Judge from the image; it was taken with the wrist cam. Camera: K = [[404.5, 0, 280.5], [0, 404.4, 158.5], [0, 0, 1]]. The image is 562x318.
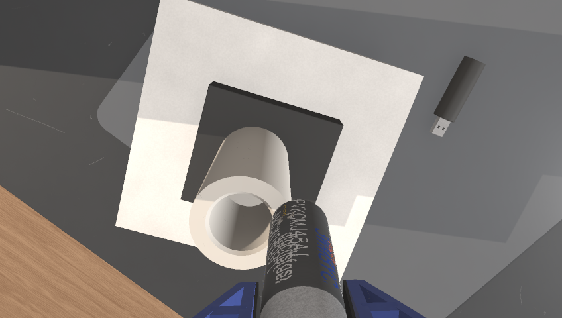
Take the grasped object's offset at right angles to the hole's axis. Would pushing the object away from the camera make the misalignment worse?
No
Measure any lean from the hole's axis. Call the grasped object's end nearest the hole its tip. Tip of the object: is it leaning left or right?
Right.
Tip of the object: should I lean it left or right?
Left.
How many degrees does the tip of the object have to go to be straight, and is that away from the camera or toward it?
2°, toward the camera
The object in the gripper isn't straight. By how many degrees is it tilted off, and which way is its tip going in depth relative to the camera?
2°, tip away from the camera
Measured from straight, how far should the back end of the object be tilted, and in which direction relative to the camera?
2°, away from the camera
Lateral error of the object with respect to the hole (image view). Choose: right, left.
Right
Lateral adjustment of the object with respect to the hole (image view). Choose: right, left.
Left
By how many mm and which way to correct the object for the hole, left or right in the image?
18.5 mm left
